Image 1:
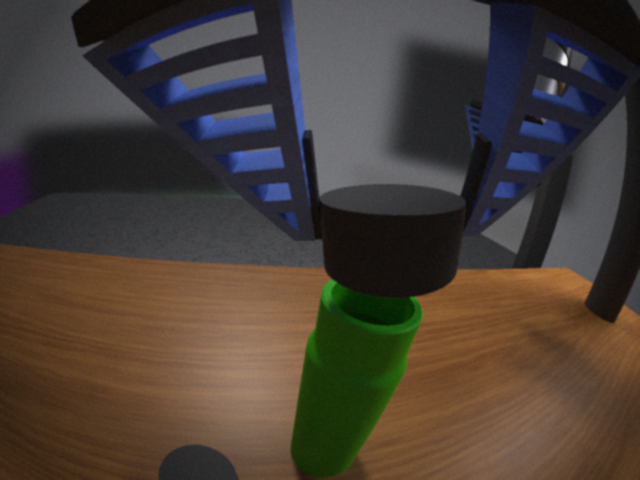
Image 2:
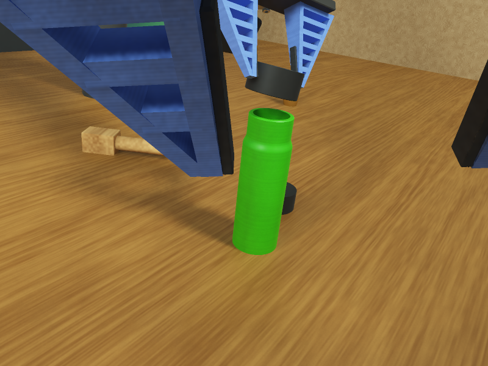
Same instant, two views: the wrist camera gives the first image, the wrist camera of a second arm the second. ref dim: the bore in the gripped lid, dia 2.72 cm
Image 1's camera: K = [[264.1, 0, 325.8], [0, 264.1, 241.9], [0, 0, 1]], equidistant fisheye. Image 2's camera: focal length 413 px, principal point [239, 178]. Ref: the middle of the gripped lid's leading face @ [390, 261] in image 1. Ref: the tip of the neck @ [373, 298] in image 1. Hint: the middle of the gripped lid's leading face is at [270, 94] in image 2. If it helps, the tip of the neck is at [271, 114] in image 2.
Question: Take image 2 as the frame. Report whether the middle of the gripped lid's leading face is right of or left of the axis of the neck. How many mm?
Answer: Left, 2.0 mm

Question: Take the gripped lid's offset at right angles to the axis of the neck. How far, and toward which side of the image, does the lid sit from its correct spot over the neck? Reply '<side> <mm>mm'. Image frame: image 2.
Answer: left 2.0mm

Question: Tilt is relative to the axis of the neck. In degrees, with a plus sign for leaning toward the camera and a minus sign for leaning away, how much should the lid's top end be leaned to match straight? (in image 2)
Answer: +9°

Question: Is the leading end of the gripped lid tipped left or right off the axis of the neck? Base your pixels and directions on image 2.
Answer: Left

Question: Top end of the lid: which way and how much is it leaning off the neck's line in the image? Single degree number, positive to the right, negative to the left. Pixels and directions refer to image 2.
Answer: 8°
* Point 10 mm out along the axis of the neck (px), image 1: [383, 262]
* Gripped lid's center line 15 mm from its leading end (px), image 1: [392, 195]
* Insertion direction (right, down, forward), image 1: [-0.15, 0.92, 0.35]
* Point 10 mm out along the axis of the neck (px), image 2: [274, 96]
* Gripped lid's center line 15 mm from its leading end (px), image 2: [278, 67]
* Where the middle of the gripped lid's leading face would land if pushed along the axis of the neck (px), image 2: [268, 113]
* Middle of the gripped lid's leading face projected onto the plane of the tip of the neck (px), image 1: [378, 303]

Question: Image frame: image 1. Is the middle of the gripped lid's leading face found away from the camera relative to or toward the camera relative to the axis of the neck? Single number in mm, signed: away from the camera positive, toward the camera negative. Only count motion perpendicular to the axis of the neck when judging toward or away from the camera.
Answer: -1.3
